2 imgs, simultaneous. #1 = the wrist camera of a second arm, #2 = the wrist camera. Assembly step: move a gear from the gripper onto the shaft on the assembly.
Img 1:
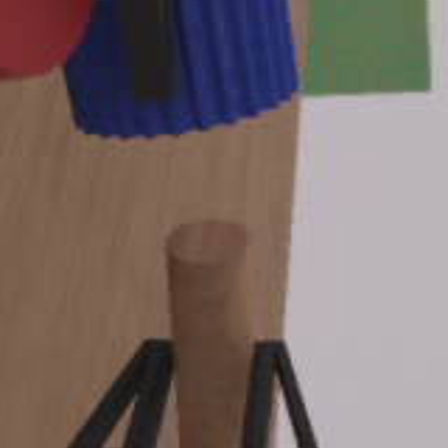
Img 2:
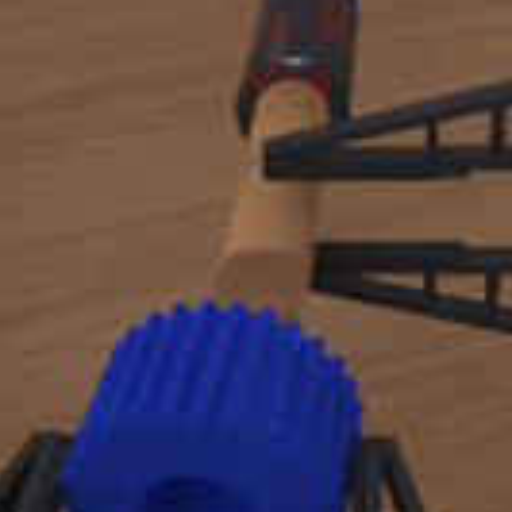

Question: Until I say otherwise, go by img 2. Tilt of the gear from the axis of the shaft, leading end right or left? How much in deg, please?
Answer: 5° right
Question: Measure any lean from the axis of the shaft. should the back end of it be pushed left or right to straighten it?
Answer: right
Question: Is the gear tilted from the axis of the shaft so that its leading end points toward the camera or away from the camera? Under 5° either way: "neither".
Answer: toward
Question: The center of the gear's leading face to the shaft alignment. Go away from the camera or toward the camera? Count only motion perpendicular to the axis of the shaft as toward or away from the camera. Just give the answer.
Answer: toward
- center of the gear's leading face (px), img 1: [188, 101]
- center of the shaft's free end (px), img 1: [208, 240]
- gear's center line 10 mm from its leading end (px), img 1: [176, 34]
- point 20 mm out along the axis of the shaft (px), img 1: [202, 121]
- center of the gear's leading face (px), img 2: [234, 400]
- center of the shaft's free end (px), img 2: [262, 288]
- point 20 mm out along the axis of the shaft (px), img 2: [247, 373]
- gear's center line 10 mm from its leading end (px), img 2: [216, 460]
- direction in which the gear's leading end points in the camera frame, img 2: [0.12, -0.53, 0.84]
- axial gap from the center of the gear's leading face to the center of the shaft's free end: 22 mm
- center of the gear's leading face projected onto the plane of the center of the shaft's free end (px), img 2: [252, 301]
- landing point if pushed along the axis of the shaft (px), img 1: [195, 235]
